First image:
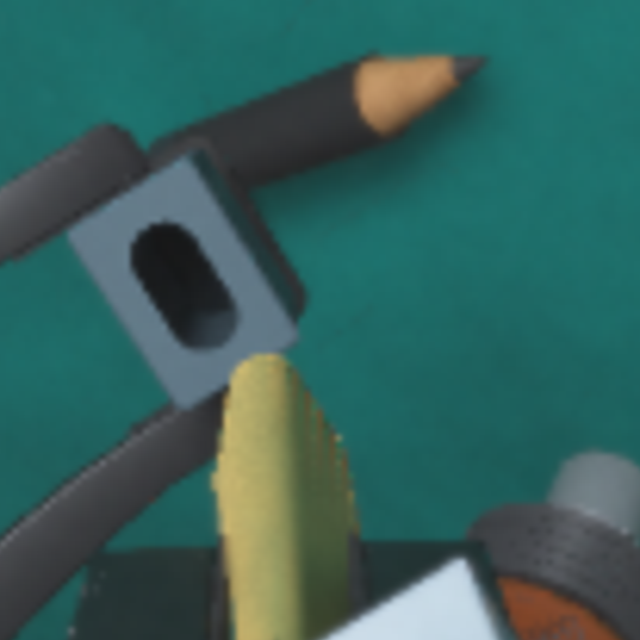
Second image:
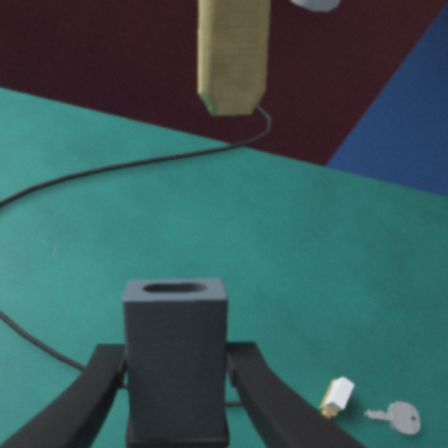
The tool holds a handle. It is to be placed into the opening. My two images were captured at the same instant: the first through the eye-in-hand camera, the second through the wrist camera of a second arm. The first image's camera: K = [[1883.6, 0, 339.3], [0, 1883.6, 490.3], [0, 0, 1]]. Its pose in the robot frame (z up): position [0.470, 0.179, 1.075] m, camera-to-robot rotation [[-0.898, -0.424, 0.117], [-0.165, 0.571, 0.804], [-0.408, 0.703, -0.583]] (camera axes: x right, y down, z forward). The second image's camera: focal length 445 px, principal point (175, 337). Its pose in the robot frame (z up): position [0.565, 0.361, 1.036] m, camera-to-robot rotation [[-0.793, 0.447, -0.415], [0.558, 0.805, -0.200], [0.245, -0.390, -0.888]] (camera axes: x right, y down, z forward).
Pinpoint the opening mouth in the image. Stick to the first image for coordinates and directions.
(184, 287)
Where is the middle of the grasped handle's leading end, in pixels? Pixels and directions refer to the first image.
(287, 417)
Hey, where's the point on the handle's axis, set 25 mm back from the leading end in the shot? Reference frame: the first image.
(289, 474)
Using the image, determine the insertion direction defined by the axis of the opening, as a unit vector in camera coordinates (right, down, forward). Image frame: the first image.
[-0.03, -0.21, 0.98]
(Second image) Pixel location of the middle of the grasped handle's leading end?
(231, 114)
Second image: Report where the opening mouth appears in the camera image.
(174, 287)
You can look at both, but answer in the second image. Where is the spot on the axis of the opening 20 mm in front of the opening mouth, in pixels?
(173, 197)
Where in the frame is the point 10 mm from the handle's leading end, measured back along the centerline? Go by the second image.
(232, 58)
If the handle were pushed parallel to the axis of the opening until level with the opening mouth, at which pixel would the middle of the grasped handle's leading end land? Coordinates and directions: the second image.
(226, 280)
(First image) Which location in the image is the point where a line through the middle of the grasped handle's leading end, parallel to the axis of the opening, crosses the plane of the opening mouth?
(285, 359)
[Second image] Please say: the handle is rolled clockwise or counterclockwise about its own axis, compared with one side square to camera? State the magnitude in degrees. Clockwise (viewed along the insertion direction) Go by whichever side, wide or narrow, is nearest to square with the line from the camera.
Counterclockwise, 7°
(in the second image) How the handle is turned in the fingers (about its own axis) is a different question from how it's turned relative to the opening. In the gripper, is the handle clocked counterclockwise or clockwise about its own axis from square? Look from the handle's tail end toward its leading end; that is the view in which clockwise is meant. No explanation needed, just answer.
Counterclockwise
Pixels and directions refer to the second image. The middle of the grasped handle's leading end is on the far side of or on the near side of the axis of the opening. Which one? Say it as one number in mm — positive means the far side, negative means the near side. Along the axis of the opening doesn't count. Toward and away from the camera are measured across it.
5.7
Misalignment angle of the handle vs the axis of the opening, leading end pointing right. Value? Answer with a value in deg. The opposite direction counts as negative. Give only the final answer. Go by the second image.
0
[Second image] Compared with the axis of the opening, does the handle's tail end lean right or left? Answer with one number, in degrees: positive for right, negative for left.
0
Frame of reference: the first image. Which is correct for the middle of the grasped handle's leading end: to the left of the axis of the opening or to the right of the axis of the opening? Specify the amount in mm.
Right, 10.7 mm
